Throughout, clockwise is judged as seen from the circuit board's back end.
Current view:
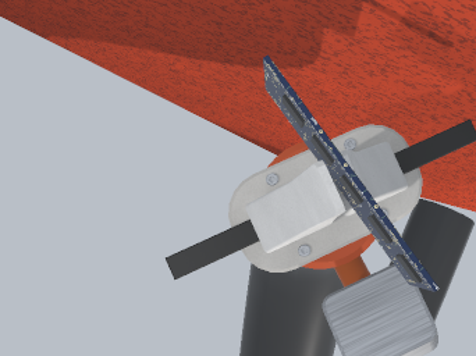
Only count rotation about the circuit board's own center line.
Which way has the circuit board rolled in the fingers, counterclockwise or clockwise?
Clockwise

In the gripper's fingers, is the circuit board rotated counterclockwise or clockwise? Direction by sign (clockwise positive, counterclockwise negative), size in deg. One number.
11.6
